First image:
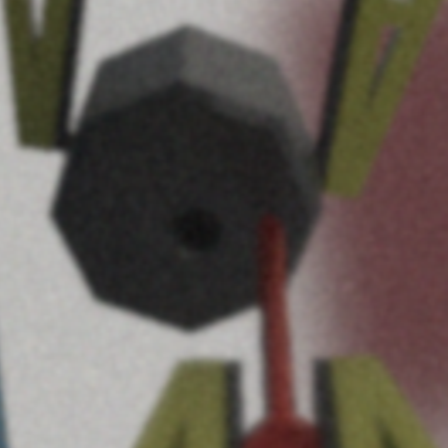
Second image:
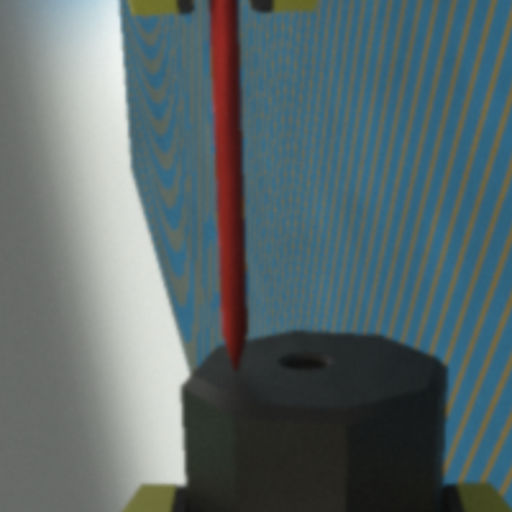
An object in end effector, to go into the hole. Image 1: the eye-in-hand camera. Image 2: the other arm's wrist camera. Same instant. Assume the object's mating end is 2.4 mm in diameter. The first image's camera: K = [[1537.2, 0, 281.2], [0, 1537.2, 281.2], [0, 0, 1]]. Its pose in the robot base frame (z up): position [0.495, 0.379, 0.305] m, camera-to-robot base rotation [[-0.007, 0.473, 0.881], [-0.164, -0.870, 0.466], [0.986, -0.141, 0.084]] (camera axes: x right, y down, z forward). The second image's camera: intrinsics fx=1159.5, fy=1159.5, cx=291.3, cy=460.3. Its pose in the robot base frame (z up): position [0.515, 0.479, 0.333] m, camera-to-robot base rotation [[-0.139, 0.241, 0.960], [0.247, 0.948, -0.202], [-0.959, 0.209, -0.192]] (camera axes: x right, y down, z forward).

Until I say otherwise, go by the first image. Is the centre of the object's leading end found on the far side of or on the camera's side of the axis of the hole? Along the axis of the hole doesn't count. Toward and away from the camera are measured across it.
camera's side
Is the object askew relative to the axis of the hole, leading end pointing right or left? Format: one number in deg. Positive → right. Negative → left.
0
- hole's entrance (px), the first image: (194, 232)
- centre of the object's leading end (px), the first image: (268, 214)
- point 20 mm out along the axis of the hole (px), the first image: (189, 333)
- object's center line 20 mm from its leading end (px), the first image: (274, 312)
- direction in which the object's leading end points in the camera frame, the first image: [-0.03, -0.42, 0.91]
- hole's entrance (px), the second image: (305, 360)
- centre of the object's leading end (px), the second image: (236, 370)
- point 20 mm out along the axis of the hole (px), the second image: (303, 137)
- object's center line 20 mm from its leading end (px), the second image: (228, 140)
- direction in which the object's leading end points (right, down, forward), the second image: [0.01, 0.92, 0.39]
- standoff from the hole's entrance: 0.2 mm
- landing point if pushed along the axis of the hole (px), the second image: (236, 371)
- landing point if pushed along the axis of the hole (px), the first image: (267, 214)
